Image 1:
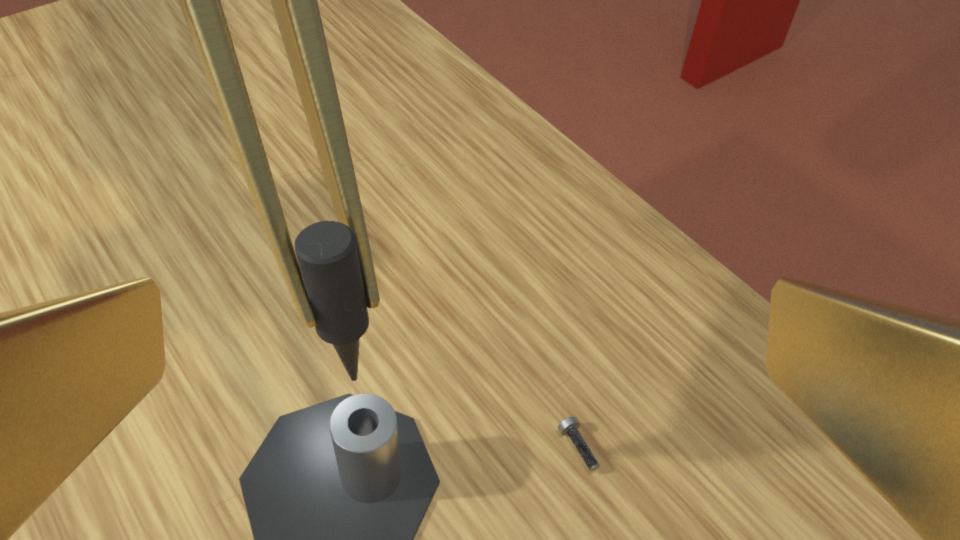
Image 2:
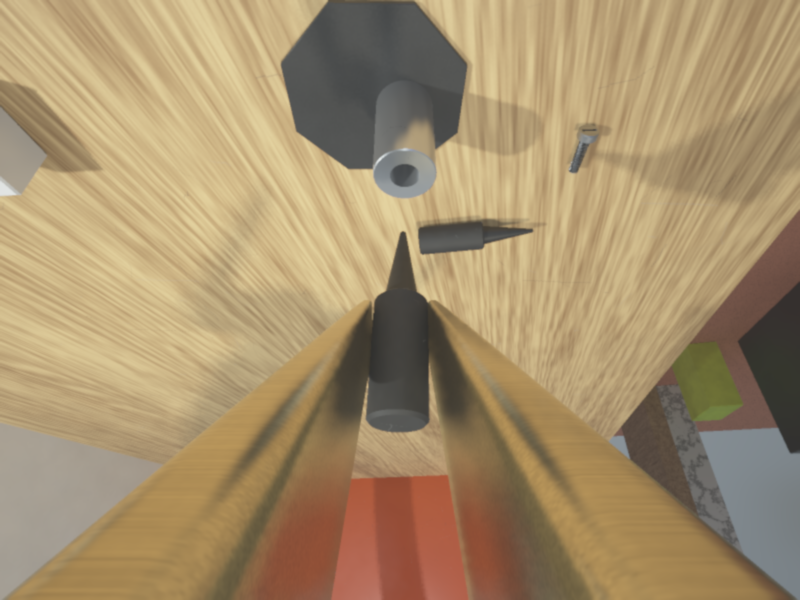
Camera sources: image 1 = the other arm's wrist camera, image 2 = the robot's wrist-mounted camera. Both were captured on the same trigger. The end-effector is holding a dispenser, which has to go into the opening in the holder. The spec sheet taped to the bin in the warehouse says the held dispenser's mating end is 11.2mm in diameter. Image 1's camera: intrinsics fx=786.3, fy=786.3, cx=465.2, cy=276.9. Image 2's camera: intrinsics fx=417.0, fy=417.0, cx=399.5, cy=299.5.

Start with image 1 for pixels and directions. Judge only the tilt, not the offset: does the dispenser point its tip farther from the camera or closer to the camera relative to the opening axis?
Closer
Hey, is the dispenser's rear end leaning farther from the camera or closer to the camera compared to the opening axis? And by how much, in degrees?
2° farther
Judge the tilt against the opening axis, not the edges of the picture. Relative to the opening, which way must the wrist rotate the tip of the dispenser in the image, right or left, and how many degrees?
Left, 2 degrees
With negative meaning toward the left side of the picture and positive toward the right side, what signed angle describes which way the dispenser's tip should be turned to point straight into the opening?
-2°
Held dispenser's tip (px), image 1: (354, 378)
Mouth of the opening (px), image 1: (363, 421)
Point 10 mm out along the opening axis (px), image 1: (361, 407)
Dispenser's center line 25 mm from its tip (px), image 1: (344, 333)
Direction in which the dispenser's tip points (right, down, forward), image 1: [0.02, 0.67, 0.75]
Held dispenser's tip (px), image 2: (403, 233)
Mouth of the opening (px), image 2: (404, 175)
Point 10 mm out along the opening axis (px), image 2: (404, 194)
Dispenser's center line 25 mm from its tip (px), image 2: (401, 291)
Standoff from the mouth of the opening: 30 mm
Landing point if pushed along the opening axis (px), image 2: (402, 175)
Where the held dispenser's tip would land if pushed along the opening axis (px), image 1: (360, 421)
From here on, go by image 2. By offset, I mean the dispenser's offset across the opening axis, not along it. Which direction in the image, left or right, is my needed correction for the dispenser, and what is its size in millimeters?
Right, 1 mm
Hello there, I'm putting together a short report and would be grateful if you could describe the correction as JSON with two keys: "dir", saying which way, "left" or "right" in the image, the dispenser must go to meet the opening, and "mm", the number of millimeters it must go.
{"dir": "right", "mm": 1}
